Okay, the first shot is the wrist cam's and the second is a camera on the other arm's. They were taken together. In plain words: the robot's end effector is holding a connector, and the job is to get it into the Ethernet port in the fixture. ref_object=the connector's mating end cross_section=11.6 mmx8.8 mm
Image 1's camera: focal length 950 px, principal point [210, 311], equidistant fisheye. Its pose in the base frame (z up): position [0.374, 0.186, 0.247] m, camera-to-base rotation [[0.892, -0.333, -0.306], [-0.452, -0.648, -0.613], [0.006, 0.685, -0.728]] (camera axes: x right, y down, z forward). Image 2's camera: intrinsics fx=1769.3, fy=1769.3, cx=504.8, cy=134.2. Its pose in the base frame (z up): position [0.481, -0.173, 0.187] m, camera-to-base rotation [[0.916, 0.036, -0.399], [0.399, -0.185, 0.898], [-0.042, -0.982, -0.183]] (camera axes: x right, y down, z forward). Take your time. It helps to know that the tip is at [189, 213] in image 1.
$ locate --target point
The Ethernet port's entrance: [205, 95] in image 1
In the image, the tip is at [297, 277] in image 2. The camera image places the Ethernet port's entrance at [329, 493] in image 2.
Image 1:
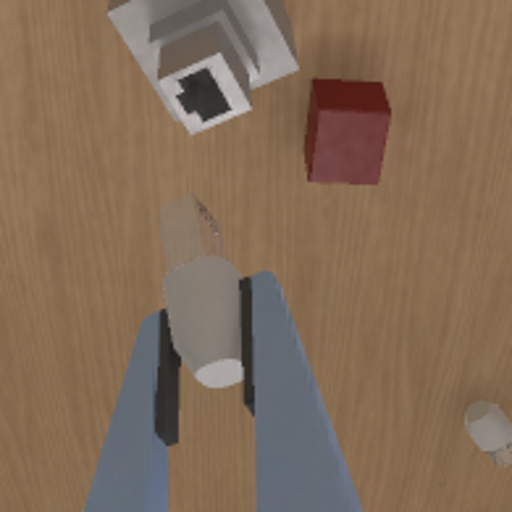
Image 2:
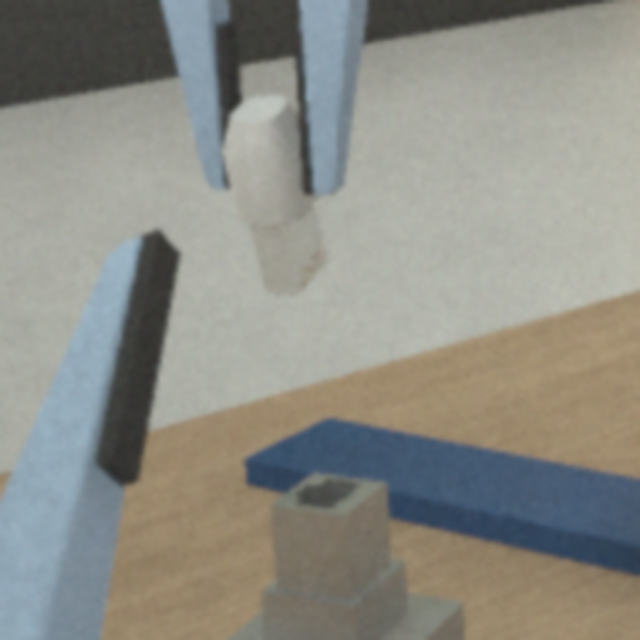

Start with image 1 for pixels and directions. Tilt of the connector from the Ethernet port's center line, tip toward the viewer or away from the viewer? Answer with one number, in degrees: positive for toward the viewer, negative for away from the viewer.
15

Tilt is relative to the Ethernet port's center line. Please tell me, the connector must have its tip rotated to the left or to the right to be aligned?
To the right.

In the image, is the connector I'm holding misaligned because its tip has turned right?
No

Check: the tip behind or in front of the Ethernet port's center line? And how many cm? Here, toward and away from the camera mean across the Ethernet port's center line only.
Behind, 0.2 cm

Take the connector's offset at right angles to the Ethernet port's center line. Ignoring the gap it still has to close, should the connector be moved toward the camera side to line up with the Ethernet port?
Yes
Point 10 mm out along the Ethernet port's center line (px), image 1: [205, 118]
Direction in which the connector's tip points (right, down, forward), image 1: [-0.17, -0.84, 0.51]
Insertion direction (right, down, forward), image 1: [-0.01, -0.69, 0.73]
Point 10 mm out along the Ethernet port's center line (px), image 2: [325, 441]
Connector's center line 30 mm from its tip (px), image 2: [263, 130]
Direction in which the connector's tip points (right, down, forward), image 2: [0.14, 0.87, 0.47]
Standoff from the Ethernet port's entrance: 4.0 cm
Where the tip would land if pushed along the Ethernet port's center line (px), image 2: [311, 492]
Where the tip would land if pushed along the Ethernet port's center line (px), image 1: [191, 102]

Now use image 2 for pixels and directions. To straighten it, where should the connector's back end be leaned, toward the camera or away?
It should be leaned away from the camera.

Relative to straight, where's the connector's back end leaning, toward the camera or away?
It's leaning toward the camera.
